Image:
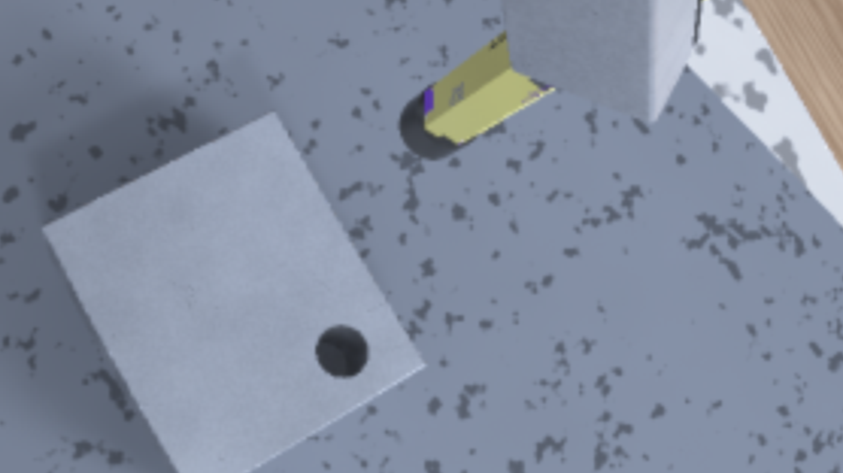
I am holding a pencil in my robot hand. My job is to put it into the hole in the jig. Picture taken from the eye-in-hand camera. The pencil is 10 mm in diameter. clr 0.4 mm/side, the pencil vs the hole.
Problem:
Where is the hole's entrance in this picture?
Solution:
(342, 351)

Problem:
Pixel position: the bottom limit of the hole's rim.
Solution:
(341, 378)

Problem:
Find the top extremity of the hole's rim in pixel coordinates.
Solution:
(343, 325)

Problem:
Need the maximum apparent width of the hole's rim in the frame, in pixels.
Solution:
54 px

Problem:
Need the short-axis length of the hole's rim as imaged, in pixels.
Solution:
52 px

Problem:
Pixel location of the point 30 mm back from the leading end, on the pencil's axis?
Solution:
(506, 76)

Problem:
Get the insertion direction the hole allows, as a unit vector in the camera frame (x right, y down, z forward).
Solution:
[-0.34, 0.35, 0.87]

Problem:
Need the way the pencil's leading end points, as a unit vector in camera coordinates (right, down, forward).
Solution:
[-0.41, 0.24, 0.88]

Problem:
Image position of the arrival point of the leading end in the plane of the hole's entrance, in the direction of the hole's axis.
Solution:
(344, 238)

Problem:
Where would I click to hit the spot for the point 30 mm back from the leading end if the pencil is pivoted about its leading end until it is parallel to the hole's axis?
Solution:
(490, 49)

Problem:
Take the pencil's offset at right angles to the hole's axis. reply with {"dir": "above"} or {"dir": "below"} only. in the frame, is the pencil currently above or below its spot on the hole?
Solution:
{"dir": "above"}

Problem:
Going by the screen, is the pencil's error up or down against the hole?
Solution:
The error is up on the screen.

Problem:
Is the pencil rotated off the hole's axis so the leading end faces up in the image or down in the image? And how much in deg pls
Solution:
Up, 6°

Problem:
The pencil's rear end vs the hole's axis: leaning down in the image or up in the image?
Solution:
Down

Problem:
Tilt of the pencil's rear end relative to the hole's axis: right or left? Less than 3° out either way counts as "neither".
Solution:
Right

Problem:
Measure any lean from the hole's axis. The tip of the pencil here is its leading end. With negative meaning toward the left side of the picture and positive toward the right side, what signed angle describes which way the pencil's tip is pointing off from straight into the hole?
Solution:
-4°
